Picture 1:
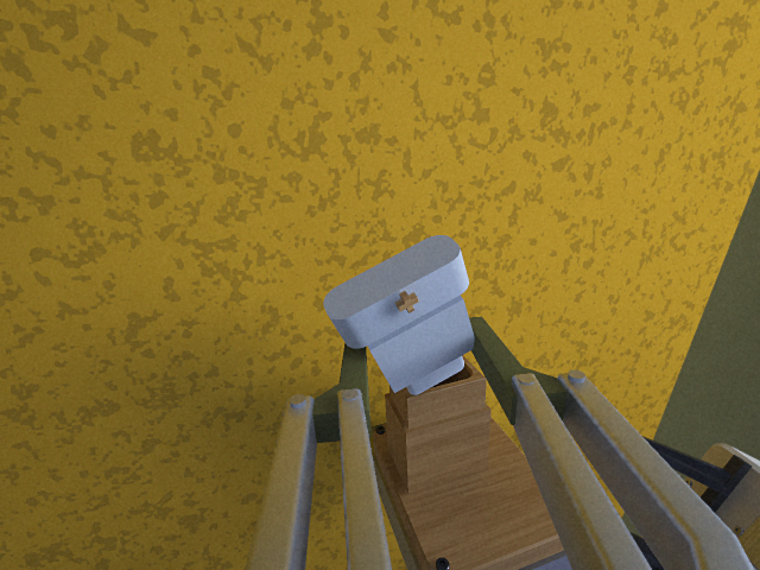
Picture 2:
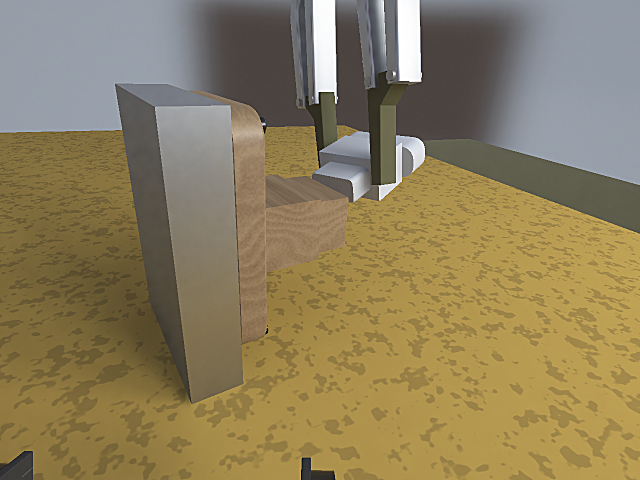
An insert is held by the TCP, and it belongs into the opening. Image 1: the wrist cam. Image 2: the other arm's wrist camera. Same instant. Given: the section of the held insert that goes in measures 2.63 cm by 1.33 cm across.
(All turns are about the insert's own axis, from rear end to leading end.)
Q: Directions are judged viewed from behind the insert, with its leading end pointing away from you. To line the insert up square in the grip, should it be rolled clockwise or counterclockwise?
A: clockwise

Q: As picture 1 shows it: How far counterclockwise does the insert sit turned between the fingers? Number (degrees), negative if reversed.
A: 16.4

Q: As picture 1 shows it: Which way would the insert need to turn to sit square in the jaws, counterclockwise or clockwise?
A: clockwise

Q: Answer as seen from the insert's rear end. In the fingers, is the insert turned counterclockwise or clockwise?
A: counterclockwise
